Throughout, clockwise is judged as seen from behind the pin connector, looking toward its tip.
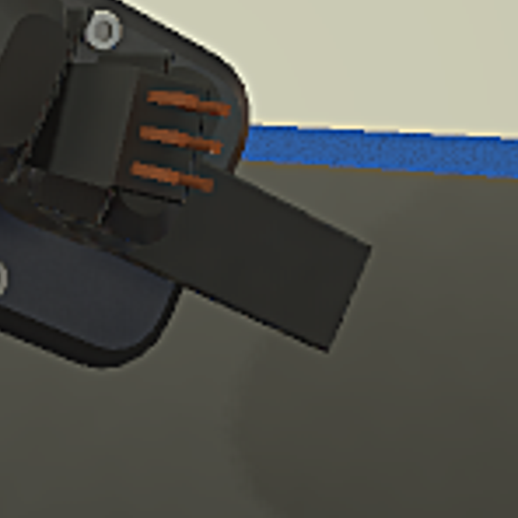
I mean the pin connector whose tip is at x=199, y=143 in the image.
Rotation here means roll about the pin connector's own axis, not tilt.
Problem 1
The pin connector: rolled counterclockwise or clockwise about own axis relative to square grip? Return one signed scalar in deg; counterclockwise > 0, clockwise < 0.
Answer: -12.1

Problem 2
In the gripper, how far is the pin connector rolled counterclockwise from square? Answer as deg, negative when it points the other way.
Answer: -12.1
